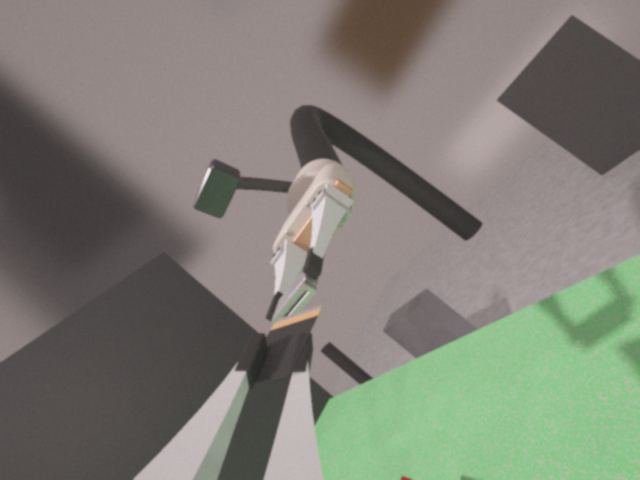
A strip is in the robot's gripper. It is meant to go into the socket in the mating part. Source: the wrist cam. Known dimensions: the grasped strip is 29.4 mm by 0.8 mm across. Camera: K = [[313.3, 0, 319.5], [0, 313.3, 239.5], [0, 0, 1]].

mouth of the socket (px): (292, 308)
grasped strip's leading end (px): (299, 312)
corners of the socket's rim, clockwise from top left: (305, 290), (308, 292), (280, 324), (278, 323)
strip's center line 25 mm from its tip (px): (282, 341)
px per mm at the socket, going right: 1.7
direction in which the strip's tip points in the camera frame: [0.26, -0.34, 0.90]
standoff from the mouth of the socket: 13 mm
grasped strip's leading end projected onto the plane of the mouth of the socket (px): (303, 298)
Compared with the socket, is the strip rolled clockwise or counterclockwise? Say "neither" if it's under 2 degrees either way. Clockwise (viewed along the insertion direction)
clockwise
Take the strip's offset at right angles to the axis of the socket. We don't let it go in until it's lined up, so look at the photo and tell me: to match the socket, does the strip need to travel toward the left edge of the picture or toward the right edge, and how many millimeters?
Toward the left edge, 4 mm
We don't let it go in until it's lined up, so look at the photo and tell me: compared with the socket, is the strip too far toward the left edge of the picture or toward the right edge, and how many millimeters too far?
Toward the right edge, 4 mm
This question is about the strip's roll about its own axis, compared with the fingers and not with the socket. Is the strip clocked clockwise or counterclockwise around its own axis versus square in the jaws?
counterclockwise
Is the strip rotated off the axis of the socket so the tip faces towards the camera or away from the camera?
away
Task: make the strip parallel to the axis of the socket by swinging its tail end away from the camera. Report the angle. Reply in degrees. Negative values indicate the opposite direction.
+3.0
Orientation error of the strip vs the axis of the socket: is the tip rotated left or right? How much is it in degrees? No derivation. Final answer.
10.5 degrees right
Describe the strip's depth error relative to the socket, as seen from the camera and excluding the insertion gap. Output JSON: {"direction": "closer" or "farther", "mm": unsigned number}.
{"direction": "closer", "mm": 9}
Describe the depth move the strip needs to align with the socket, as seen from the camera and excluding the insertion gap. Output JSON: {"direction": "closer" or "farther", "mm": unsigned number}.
{"direction": "farther", "mm": 9}
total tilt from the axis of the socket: 10.9 degrees
